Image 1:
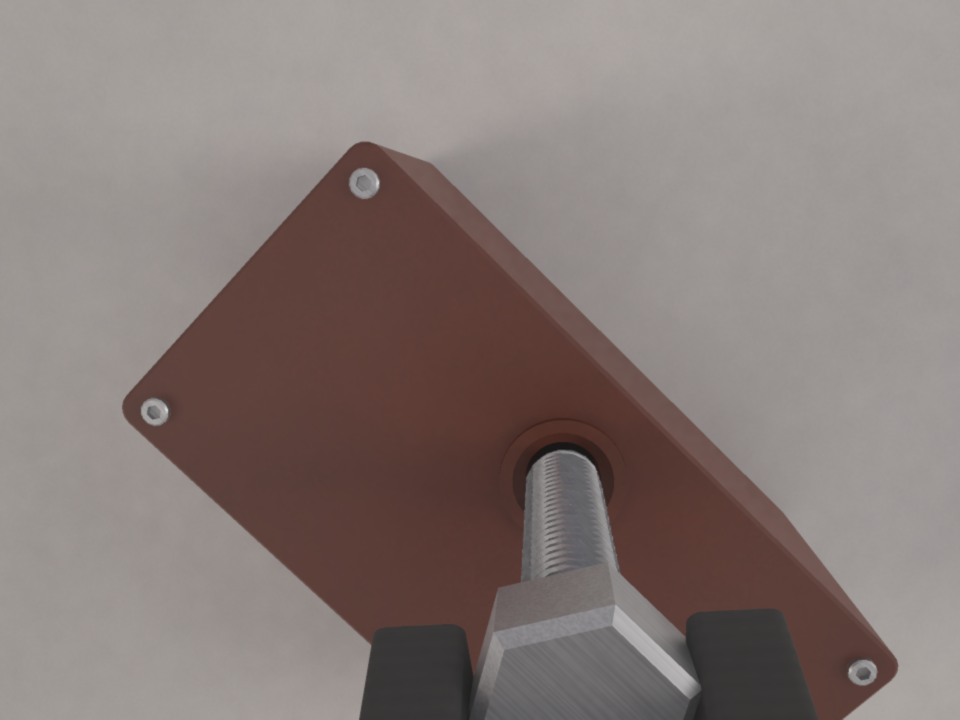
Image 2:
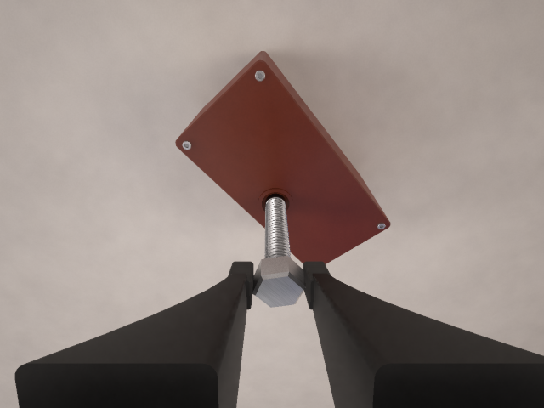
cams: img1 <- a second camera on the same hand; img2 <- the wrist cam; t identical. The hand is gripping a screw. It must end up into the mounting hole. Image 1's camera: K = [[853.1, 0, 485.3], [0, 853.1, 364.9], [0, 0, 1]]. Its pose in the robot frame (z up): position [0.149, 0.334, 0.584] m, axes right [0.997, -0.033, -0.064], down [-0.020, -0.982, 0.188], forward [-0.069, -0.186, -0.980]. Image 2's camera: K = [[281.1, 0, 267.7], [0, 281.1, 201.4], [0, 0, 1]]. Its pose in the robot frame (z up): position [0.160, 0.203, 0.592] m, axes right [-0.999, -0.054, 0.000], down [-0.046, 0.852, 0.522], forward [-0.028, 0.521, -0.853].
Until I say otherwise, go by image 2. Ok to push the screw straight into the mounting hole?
Yes. It's lined up and straight, so guide it straight in.
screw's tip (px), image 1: (563, 484)
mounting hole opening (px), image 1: (563, 482)
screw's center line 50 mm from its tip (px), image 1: (575, 643)
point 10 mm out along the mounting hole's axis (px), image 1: (564, 503)
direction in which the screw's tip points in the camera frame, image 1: [0.06, -0.19, 0.98]
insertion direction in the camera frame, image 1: [0.06, -0.19, 0.98]
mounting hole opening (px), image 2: (275, 204)
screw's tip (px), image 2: (275, 205)
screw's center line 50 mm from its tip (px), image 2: (278, 267)
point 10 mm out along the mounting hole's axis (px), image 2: (275, 213)
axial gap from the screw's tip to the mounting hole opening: 1.3 mm
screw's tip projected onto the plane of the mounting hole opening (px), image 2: (275, 204)
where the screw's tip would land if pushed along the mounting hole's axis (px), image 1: (563, 482)
